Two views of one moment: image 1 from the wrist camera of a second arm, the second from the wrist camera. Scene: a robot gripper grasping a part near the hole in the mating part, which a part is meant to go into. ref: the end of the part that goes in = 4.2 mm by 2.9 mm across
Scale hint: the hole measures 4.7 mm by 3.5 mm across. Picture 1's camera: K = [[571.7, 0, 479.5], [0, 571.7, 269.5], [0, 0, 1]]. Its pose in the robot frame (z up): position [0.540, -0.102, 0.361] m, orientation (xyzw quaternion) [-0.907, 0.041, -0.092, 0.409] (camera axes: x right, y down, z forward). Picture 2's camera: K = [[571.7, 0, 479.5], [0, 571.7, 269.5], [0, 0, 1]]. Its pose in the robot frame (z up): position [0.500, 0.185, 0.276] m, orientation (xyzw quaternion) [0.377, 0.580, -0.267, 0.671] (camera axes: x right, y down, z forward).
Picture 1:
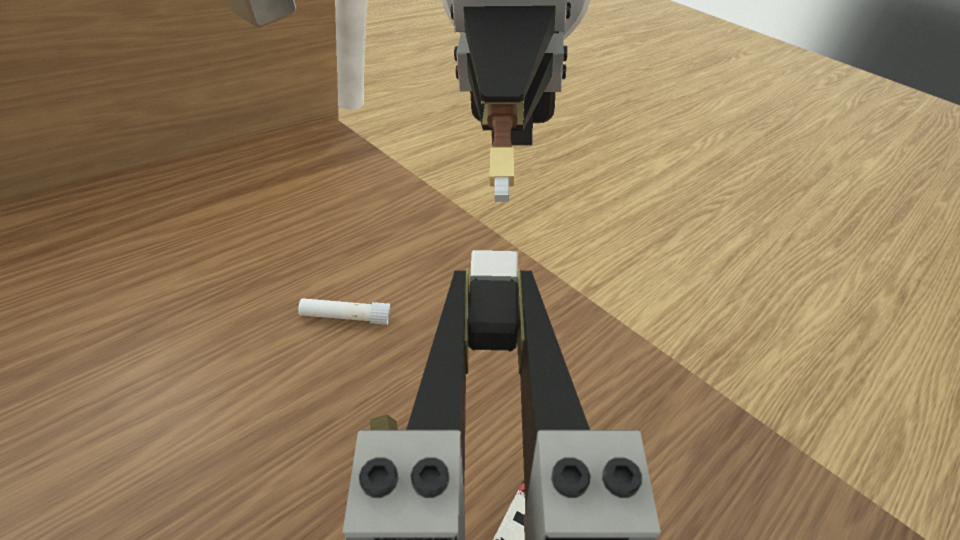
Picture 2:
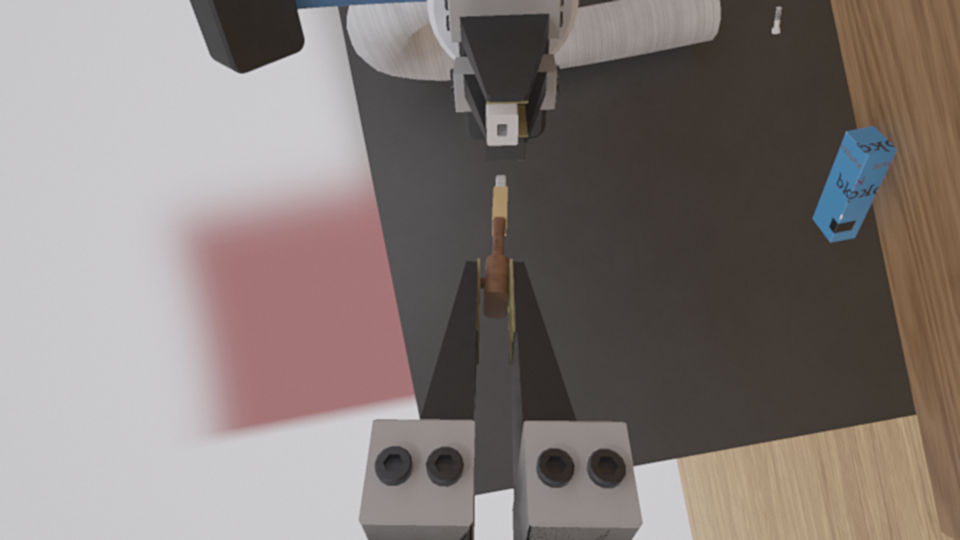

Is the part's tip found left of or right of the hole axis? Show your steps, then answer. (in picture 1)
Leading end at (501,198), hole at (494,264)
Gap along the axis ≈ 25.0 mm
Pushed straight in, it lands at (500,262)
Its miss has a component of 6.4 px right
Scale that way ≈ 3.91 px/mm
Offset = 6.4 / 3.91 = 1.6 mm
Answer: Right
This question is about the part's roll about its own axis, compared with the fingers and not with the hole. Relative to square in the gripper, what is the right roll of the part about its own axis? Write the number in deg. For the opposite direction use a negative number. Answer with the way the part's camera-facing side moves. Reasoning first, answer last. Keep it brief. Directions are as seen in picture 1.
Across its leading end, its midline runs from (494,198) to (509,198)
Square in the fingers, that would run from (494,198) to (509,198)
So it's rolled about 0°
Answer: 0
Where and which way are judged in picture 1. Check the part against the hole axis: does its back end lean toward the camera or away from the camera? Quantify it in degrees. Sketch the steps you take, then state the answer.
Leading end at (501,198)
30 mm back along its center line: (502,134)
If it were straight, that would be at (502,137)
The difference has a component of 3.0 px toward the camera
At about 2.65 px/mm, that's 3.0 / 2.65 = 1.1 mm
Its back end leans asin(1.1 / 30) = 2° that way, so its leading end points away from the camera
Answer: 2° toward
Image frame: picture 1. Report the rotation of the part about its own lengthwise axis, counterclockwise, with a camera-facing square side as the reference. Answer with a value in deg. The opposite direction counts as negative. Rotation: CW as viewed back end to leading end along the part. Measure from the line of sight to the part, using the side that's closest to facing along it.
-1
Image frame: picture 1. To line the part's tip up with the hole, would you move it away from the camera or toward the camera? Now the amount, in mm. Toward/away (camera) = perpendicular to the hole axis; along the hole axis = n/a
0.8 mm away
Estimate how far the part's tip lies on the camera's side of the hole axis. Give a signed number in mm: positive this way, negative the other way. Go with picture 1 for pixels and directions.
0.8
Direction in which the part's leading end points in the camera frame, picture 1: [-0.03, 0.76, -0.64]
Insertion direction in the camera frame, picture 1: [-0.04, 0.74, -0.67]
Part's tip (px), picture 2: (501,180)
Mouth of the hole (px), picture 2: (502,130)
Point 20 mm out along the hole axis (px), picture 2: (503,166)
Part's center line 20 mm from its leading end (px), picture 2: (499,224)
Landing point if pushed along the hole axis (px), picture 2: (499,134)
